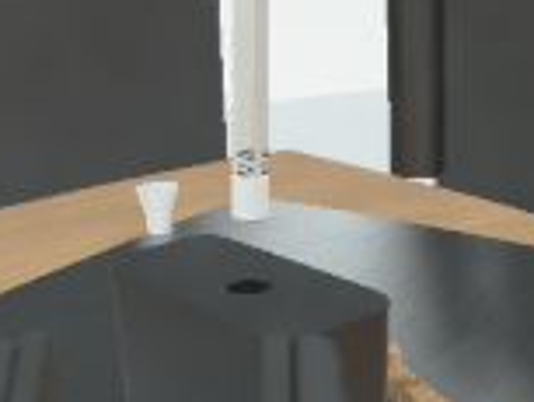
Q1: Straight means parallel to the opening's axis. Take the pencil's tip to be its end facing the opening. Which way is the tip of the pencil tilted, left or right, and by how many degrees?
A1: Left, 3 degrees
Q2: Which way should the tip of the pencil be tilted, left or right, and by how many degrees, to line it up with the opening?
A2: Right, 3 degrees
